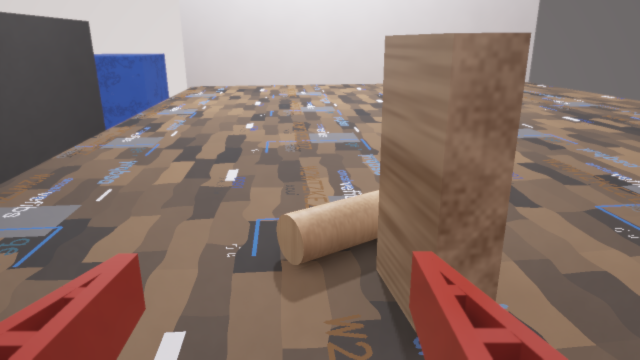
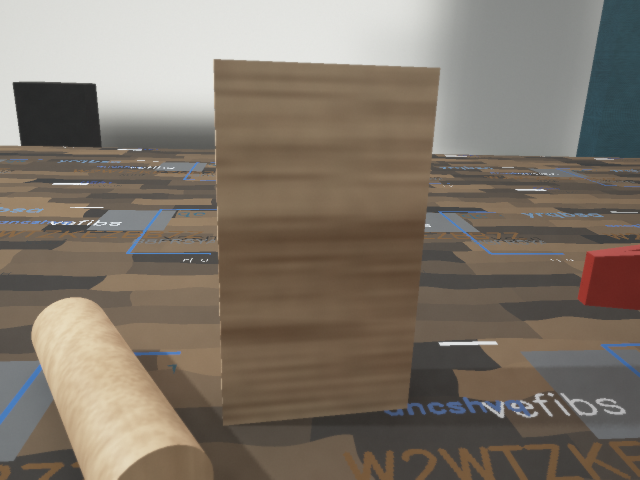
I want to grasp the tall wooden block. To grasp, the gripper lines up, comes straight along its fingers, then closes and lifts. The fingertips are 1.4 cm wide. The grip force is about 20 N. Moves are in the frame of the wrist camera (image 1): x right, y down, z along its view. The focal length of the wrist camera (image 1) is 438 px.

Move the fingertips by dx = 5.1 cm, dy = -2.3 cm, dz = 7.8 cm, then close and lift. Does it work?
Yes.

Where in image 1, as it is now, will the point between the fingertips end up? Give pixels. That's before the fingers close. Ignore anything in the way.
(420, 178)
